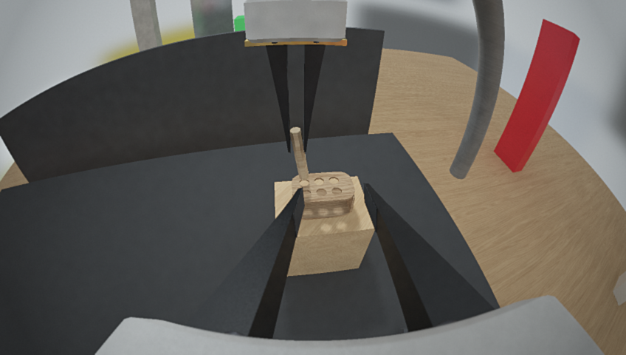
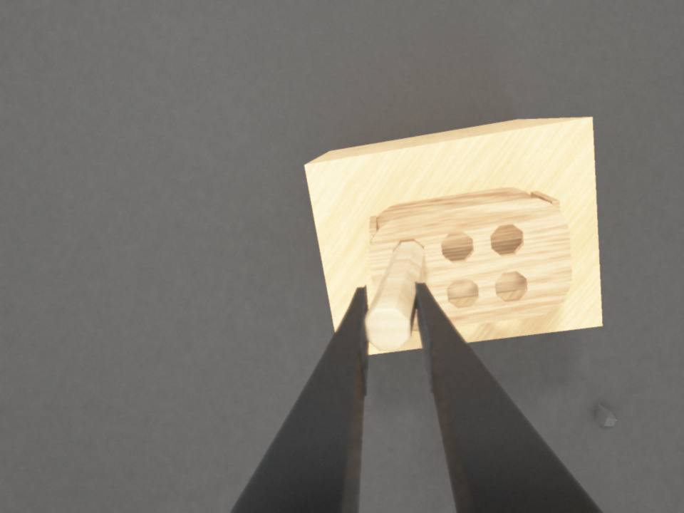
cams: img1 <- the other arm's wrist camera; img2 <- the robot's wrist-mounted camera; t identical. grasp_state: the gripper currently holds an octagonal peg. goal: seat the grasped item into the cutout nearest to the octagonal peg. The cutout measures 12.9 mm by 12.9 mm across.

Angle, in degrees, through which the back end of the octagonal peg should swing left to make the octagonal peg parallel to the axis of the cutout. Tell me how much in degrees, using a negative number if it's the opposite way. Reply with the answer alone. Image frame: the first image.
-8

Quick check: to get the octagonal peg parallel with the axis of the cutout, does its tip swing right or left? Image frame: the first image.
Left

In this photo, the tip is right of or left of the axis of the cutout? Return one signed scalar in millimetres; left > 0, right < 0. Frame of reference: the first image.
0.1

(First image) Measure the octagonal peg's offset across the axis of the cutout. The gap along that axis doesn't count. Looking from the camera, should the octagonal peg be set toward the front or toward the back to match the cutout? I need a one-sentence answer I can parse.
It should be set toward the front.

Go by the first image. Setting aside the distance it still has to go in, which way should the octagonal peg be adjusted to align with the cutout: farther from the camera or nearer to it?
Nearer

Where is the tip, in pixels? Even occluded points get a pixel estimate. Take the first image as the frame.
(304, 176)

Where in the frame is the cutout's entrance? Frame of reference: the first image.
(304, 182)

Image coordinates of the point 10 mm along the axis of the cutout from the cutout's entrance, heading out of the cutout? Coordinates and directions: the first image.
(304, 176)

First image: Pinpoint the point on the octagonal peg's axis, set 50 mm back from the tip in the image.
(298, 146)

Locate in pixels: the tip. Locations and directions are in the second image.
(409, 256)

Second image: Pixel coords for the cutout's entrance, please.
(408, 254)

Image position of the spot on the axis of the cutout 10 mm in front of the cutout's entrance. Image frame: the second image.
(410, 260)

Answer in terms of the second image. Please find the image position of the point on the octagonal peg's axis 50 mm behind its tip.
(396, 300)

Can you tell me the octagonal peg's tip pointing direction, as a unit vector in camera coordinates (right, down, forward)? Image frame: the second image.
[0.21, -0.27, 0.94]

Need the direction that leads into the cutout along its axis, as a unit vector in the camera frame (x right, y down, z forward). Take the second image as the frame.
[0.07, -0.25, 0.97]

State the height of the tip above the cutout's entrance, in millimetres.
8.5 mm

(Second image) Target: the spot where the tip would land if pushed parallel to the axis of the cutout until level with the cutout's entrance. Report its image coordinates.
(408, 251)

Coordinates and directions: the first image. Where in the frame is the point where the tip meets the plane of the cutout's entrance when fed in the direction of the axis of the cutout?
(304, 181)

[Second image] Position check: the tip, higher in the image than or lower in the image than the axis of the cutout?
Higher
